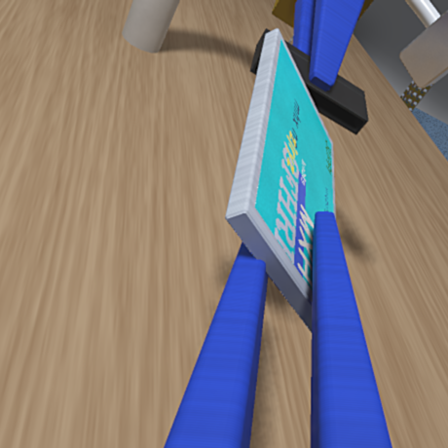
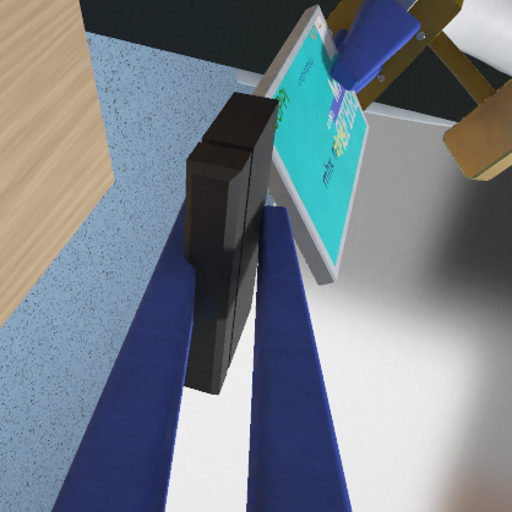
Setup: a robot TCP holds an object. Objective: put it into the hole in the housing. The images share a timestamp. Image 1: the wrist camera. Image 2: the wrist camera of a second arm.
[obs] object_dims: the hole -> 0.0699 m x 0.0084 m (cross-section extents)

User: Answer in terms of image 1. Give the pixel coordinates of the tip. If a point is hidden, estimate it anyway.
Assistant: (302, 93)

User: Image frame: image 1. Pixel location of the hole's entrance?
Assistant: (311, 97)

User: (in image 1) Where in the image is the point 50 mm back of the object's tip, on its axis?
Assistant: (298, 148)

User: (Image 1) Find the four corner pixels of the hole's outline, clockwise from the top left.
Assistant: (261, 58), (364, 121), (355, 132), (253, 70)

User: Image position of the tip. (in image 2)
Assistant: (287, 208)

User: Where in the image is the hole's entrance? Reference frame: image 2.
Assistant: (244, 212)

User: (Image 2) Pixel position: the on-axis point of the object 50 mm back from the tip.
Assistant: (312, 141)

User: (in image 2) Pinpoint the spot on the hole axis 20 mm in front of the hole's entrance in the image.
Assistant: (260, 178)

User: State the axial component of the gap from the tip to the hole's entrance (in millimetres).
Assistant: 24.2 mm

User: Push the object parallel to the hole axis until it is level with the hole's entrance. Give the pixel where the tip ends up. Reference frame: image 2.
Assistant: (271, 251)

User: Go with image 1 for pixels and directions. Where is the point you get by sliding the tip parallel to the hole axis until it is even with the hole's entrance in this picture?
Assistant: (303, 72)

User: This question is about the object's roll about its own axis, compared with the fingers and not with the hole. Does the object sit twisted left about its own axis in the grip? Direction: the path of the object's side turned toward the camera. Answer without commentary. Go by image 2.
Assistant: no

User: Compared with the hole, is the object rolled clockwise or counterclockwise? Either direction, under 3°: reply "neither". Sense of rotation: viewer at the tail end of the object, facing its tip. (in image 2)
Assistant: clockwise

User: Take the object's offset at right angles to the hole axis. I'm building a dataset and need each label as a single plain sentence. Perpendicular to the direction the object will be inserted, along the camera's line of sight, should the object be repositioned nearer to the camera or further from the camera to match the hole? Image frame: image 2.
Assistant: It should be repositioned nearer to the camera.

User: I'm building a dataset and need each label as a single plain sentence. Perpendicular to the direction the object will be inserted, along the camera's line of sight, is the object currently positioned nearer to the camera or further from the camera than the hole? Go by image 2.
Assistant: It is positioned further from the camera.

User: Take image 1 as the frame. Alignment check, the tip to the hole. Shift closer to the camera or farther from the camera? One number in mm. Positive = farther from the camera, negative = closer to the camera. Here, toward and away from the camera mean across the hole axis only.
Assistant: 14.3

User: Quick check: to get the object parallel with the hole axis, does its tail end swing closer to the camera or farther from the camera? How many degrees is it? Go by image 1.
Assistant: 0°
